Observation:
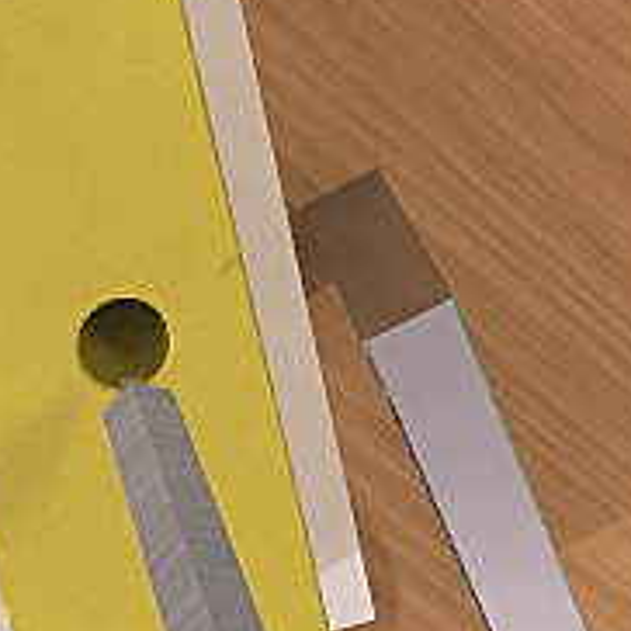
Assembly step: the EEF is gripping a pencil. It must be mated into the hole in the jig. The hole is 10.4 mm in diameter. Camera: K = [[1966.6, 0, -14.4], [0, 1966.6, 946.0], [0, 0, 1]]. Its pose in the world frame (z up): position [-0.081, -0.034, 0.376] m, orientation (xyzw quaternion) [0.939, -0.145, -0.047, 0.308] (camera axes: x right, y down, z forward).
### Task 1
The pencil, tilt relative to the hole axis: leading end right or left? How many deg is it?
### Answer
Left, 3°
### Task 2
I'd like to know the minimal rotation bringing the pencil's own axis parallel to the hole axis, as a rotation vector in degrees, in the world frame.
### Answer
[0, -3, 0]
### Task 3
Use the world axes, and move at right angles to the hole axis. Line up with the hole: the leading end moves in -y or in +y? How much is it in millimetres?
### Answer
-y, 0.1 mm
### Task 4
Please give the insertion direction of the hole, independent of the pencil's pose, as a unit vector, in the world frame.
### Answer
[0.00, 0.00, -1.00]
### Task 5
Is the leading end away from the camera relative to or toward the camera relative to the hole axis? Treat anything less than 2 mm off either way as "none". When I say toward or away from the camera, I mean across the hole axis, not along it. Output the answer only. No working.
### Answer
none
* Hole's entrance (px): (124, 345)
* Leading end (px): (128, 377)
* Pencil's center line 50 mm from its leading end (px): (192, 568)
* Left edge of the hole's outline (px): (78, 354)
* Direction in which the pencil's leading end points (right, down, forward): [-0.05, -0.57, 0.82]
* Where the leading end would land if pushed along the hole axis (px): (122, 345)
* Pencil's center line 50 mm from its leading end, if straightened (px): (161, 581)
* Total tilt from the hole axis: 3°
